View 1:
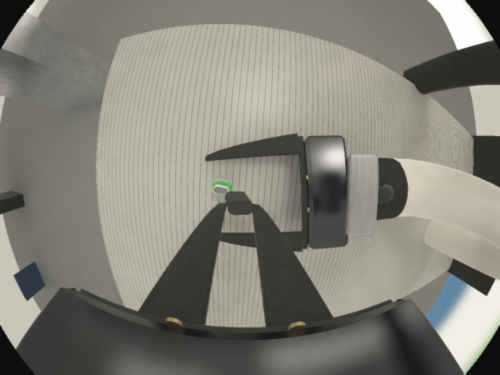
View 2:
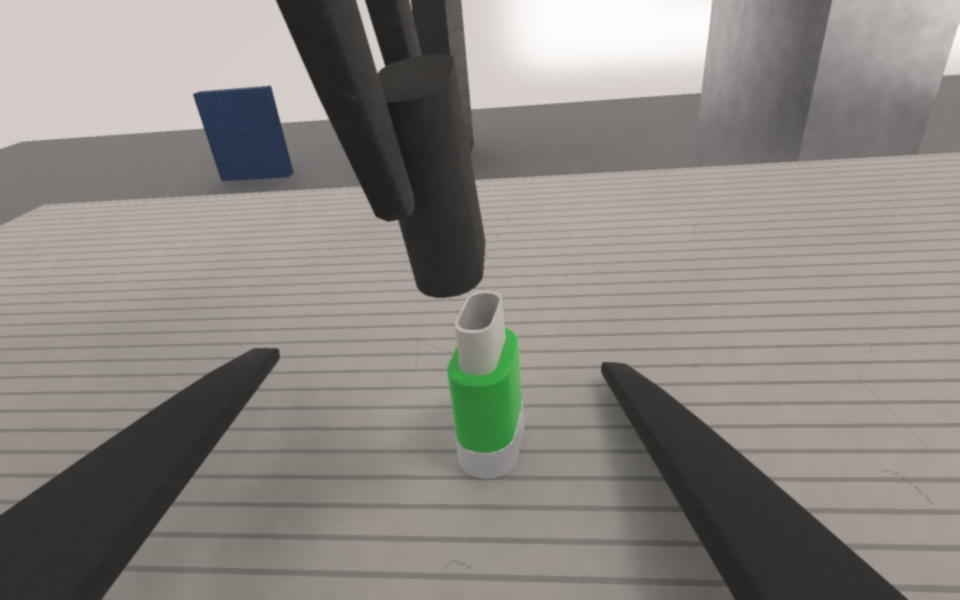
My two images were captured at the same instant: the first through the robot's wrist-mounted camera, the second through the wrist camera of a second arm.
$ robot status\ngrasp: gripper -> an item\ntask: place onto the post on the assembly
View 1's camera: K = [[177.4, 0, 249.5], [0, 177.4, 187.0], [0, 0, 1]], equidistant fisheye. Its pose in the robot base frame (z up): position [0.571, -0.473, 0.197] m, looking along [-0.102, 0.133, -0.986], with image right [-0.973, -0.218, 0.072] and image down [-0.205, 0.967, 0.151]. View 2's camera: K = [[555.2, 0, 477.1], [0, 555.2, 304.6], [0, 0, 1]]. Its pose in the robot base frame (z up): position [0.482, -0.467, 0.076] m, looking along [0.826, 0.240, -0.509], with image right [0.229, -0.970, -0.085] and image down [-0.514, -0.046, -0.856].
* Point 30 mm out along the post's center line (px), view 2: (466, 175)
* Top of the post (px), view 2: (479, 310)
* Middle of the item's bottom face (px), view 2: (452, 262)
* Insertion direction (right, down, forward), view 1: [-0.07, -0.15, 0.99]
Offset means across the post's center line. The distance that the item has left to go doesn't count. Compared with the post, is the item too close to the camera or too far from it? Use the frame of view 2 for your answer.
Too close
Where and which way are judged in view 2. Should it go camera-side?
No.
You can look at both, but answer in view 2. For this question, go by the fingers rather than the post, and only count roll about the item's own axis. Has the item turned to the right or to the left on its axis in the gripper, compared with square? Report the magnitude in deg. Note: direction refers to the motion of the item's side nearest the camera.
0°
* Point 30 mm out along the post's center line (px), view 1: (217, 196)
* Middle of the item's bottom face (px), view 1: (235, 197)
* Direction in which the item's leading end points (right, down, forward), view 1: [-0.20, -0.22, 0.96]
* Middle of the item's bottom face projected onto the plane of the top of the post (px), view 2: (463, 354)
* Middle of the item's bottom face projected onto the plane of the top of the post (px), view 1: (235, 193)
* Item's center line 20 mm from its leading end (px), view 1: (238, 203)
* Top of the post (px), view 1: (220, 190)
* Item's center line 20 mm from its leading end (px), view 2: (428, 154)
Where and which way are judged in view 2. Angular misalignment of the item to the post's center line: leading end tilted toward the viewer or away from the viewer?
Away
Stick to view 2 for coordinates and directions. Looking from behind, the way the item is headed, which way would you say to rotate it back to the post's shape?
Clockwise.
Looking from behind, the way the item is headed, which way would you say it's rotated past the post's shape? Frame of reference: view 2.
Counterclockwise.
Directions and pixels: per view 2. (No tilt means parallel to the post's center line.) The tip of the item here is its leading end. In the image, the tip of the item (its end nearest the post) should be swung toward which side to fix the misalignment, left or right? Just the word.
left
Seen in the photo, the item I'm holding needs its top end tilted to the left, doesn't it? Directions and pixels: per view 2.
No
